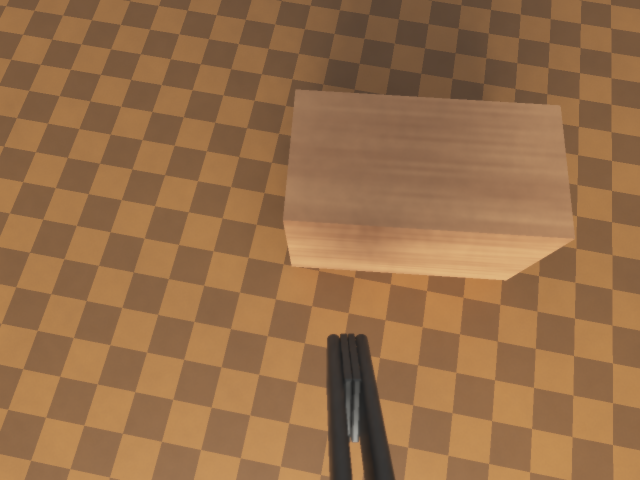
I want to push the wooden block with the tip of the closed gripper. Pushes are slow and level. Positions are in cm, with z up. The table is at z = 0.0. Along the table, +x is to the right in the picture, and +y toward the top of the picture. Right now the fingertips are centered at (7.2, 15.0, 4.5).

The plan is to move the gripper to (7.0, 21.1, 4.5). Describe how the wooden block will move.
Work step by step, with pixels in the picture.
The push goes from (346, 361) to (337, 193).
In the picture, it goes mostly up.
The center of mass is at (411, 194). Projected to the push's height, it's at (419, 177).
The push's line passes left of the center of mass.
Pushing up, left of the center of mass, turns it clockwise.
Answer: It slides, and turns clockwise by about 25° (seen from above).

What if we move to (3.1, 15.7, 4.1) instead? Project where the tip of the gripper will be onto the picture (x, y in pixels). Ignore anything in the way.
(224, 340)

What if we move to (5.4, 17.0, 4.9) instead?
(291, 301)
